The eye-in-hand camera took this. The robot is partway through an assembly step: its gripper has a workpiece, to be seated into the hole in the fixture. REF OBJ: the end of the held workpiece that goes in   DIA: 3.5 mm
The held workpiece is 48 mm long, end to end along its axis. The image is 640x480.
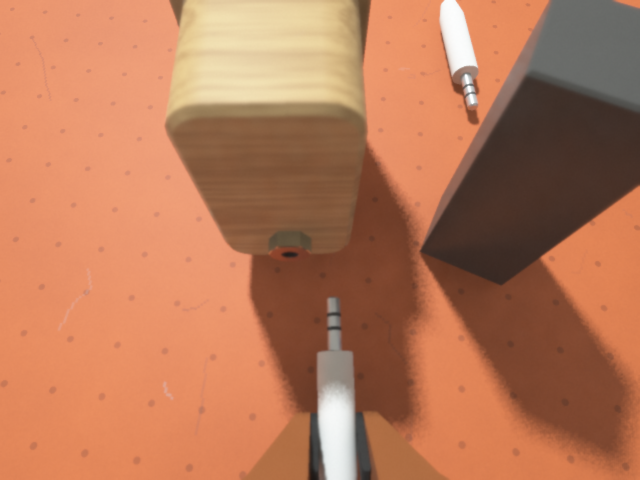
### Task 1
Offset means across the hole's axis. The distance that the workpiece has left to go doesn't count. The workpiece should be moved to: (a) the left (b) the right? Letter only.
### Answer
a
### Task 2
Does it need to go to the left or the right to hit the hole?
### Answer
left
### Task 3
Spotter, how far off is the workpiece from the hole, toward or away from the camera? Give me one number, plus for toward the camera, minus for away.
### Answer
-11.8 mm
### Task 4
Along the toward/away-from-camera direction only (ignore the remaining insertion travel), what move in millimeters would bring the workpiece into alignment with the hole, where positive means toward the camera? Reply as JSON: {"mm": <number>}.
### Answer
{"mm": 11.8}
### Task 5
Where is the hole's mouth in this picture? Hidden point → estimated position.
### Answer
(289, 254)
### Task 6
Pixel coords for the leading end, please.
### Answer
(333, 297)
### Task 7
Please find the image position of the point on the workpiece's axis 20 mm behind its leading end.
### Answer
(335, 378)
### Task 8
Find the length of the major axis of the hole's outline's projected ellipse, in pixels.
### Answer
18
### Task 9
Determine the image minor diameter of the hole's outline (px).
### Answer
6
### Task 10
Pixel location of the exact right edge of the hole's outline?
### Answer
(298, 254)
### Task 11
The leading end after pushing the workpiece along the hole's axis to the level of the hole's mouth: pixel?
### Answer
(332, 269)
